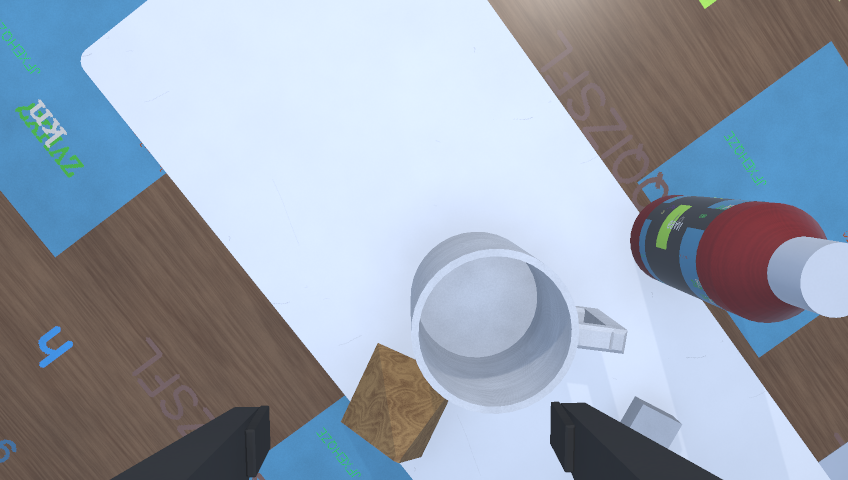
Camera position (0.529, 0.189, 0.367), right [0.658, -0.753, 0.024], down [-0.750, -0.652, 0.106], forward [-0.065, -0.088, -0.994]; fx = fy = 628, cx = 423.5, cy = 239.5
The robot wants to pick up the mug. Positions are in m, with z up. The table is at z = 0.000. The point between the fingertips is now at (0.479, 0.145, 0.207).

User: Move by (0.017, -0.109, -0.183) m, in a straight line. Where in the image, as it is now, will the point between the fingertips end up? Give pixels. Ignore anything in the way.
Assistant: (575, 393)

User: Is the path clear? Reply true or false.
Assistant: false
